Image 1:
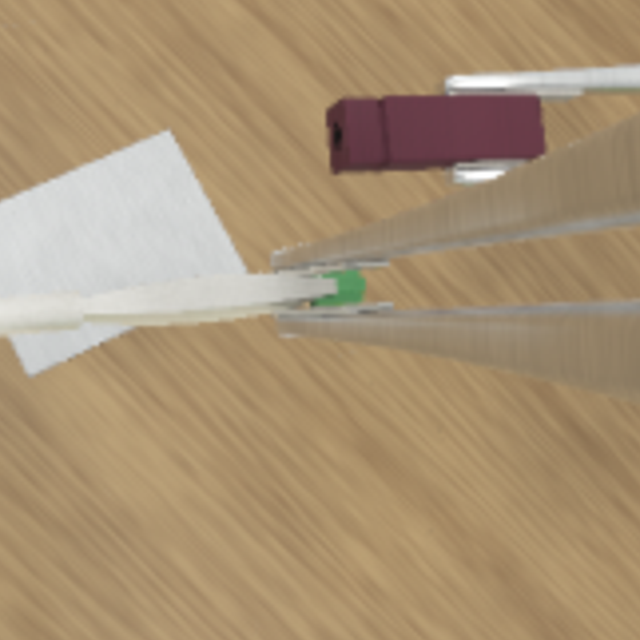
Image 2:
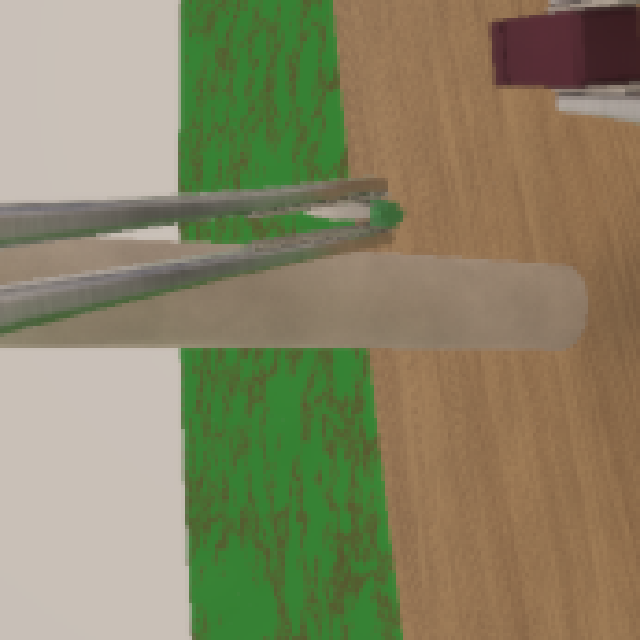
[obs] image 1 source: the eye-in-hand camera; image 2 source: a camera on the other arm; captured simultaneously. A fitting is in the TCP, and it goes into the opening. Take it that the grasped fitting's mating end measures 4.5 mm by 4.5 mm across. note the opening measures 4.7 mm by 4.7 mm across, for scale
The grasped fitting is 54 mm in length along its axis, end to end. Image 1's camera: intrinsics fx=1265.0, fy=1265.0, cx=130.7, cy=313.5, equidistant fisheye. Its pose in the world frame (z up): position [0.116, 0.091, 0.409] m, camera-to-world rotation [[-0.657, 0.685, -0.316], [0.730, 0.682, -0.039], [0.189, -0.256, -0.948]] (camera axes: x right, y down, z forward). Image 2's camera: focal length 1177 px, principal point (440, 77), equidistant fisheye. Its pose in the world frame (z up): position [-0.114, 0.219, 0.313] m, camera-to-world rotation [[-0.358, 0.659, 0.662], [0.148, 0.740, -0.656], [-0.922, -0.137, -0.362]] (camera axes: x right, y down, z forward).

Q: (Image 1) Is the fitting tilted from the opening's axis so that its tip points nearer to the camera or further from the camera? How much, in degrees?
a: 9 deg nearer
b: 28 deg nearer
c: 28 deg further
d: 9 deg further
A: d
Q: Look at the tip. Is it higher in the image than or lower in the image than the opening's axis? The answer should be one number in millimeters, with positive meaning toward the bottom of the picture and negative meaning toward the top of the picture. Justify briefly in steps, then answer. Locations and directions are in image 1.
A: Tip at (359, 287), opening at (337, 136)
Gap along the axis ≈ 6.0 mm
Pushed straight in, it lands at (398, 284)
Its miss has a component of 150.3 px toward the bottom of the picture
Scale that way ≈ 6.48 px/mm
Offset = 150.3 / 6.48 = 23.2 mm
Answer: 23.2
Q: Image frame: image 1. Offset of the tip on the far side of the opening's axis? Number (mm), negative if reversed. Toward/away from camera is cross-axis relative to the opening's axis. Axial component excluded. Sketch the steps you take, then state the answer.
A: Image 1: tip at (359, 287), opening at (337, 136)
Image 2: tip at (392, 215), opening at (523, 52)
Let g be the gap along the axis, d the offset away from image 1's camera, and s the offset downward in image 1
s ≈ 23.2 mm
In image 1 it looks -2.2 mm out along the axis: 0.96 g + 0.29 d - 0.02 s = -2.2
In image 2 it looks 23.8 mm out along the axis: 0.35 g - 0.93 d - 0.11 s = 23.8
Solving: g = 6.1 mm, d = -26.1 mm
Answer: -26.1
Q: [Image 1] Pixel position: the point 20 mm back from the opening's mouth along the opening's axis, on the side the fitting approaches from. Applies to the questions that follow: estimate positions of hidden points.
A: (218, 141)
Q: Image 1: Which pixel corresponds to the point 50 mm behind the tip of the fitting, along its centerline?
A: (16, 315)
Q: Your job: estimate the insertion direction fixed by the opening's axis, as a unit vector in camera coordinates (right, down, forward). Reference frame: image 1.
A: [0.99, -0.07, 0.12]
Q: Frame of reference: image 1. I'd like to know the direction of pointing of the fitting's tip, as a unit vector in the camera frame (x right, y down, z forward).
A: [0.96, -0.08, 0.28]
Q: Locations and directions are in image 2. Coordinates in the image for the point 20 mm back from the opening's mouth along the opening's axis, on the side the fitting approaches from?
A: (485, 54)
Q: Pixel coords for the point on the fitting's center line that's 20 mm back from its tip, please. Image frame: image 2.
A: (350, 207)
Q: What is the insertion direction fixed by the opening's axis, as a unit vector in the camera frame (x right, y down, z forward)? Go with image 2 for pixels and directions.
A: [0.28, 0.00, -0.96]
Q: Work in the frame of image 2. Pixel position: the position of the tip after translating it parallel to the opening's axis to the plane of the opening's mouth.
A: (401, 219)
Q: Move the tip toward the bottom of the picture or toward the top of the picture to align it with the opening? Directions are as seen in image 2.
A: Up
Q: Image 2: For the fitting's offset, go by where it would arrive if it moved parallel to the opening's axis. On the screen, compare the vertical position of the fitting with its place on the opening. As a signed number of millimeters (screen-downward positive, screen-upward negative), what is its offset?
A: +30.4 mm
